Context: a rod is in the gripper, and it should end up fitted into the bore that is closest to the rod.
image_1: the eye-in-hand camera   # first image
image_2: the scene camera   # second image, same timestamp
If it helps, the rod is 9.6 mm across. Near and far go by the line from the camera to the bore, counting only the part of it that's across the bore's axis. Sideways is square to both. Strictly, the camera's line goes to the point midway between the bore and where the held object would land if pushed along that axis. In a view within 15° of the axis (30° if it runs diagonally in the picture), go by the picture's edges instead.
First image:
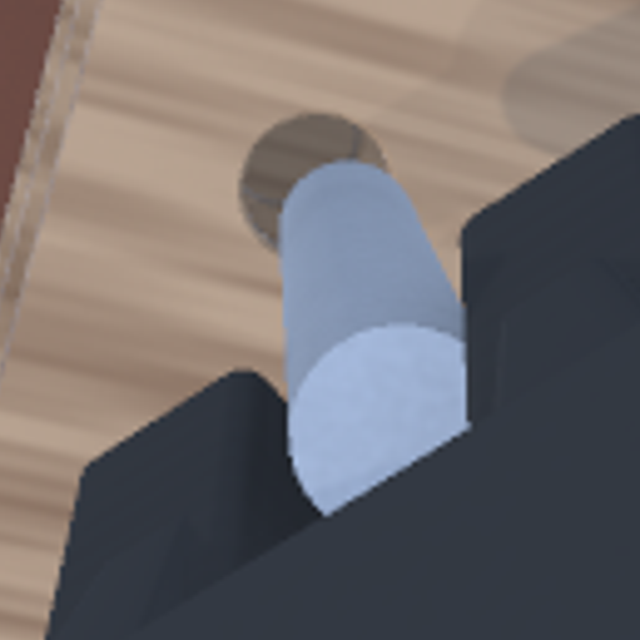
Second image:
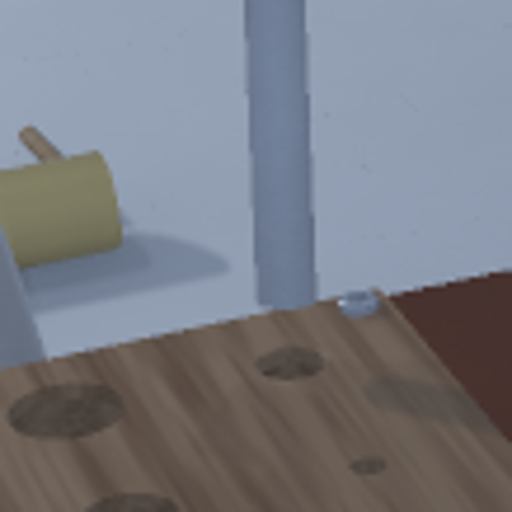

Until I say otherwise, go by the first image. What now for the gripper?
Swing the rod's tail end 2° right and 11° away from the camera, pivoting on its tip. Then push it straight in.
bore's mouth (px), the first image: (317, 188)
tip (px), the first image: (347, 229)
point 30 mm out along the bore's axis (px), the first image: (384, 307)
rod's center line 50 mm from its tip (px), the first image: (379, 353)
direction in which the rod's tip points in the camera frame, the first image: [-0.06, -0.20, 0.98]
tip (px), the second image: (286, 301)
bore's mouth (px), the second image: (291, 362)
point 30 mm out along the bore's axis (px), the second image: (274, 191)
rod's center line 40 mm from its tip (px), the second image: (276, 55)
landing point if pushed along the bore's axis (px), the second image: (292, 363)
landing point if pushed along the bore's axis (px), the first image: (325, 189)
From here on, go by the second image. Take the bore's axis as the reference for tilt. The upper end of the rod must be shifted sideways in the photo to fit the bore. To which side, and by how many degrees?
Left, 3°
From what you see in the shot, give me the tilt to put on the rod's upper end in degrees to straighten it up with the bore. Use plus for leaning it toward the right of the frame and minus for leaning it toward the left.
-3°
